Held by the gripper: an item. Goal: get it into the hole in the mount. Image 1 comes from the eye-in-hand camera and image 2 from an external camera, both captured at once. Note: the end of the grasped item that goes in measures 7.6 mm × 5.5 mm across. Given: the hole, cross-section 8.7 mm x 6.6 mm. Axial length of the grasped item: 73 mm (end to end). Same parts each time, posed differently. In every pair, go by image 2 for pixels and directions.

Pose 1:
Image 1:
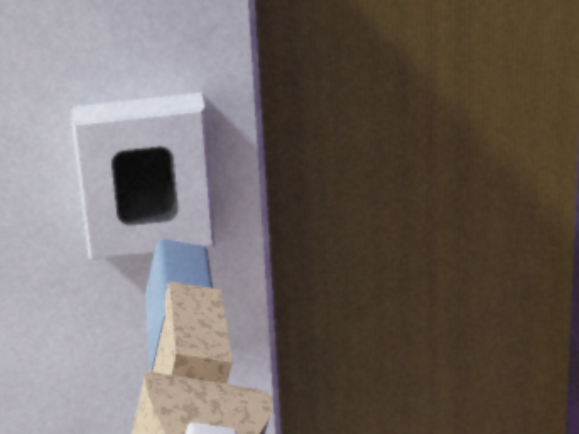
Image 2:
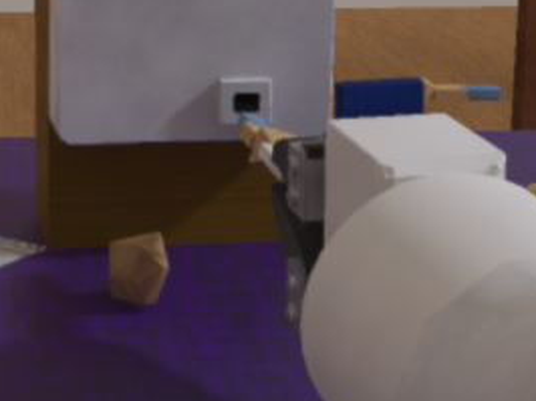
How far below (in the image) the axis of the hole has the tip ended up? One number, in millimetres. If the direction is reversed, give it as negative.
2.4
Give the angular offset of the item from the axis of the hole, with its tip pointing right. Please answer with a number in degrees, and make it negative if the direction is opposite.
0
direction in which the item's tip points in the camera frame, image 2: [-0.09, -0.25, 0.96]

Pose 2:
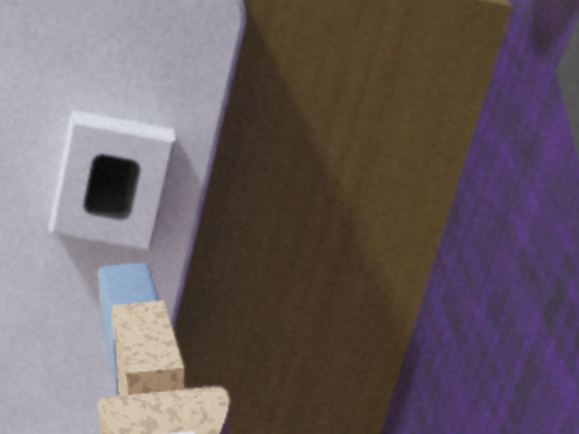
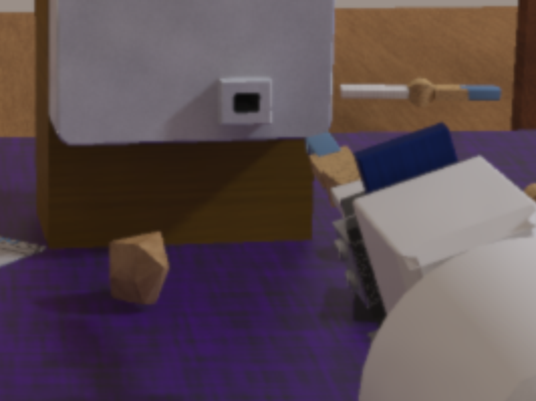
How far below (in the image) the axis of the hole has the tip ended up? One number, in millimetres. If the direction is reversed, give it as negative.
-1.7
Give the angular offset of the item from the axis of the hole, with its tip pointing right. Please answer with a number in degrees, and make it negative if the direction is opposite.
1
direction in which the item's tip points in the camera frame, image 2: [-0.08, -0.33, 0.94]

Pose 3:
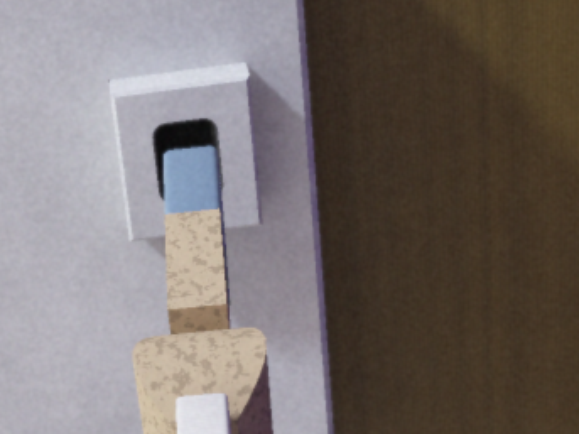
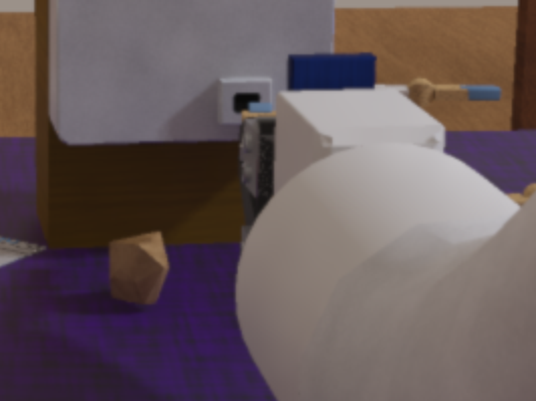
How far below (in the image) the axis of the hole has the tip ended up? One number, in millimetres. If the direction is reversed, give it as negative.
0.1
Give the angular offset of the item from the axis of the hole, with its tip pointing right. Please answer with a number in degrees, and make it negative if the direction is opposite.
12
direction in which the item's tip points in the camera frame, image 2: [0.12, -0.21, 0.97]
